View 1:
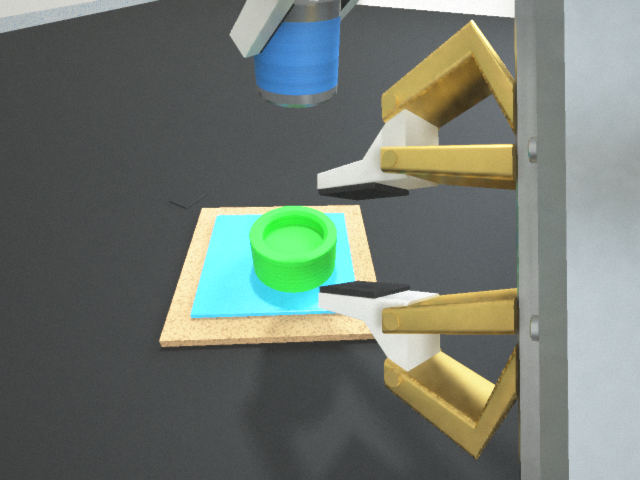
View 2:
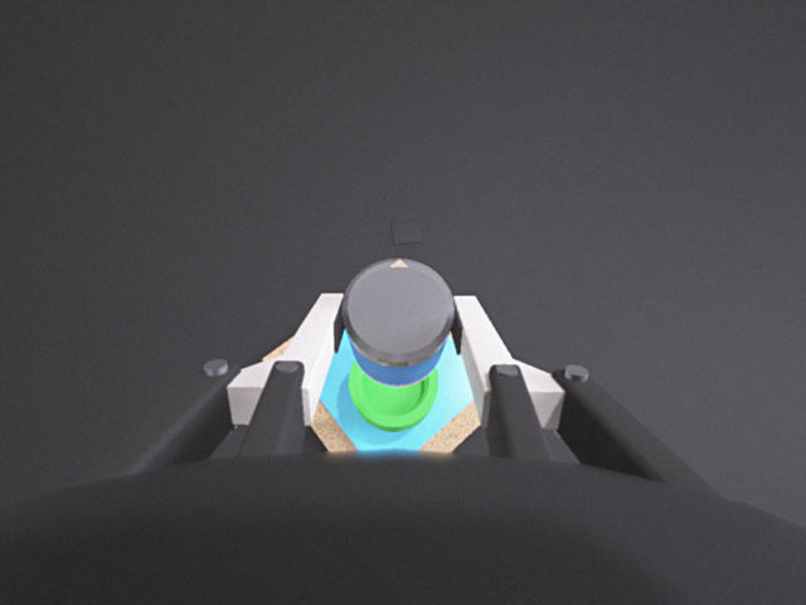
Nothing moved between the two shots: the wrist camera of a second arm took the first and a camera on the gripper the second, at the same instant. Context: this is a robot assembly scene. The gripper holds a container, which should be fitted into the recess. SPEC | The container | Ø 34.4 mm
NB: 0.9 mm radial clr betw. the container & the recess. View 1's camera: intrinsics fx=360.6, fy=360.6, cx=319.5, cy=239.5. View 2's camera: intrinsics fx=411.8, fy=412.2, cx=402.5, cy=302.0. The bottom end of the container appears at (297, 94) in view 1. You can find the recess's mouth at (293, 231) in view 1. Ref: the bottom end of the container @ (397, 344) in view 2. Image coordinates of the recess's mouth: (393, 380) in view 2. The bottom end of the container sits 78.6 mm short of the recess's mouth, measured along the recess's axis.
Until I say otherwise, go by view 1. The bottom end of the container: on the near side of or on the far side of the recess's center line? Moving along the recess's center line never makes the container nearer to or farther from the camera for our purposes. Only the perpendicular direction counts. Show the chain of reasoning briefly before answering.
View 1: leading end at (297, 94), recess at (293, 231)
View 2: leading end at (397, 344), recess at (393, 380)
Let g be the gap along the axis, d the offset away from view 1's camera, and s the offset to the right in view 1
s ≈ 4.3 mm
In view 1 it looks 59.3 mm out along the axis: 0.77 g + 0.64 d - 0.01 s = 59.3
In view 2 it looks 1.5 mm across the axis (right is positive): 0.77 d + 0.64 s = 1.5
Solving: g = 78.4 mm, d = -1.6 mm
=> Near side
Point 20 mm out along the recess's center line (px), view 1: (292, 203)
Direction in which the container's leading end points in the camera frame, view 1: [-0.02, 0.75, 0.66]
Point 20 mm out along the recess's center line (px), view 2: (393, 371)
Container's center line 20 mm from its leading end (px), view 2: (397, 325)
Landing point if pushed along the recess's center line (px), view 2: (396, 387)
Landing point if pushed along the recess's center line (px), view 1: (300, 232)
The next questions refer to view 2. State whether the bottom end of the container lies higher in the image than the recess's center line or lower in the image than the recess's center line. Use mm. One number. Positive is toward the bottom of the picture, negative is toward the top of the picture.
4.3
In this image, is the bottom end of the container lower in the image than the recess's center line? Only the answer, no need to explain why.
Yes
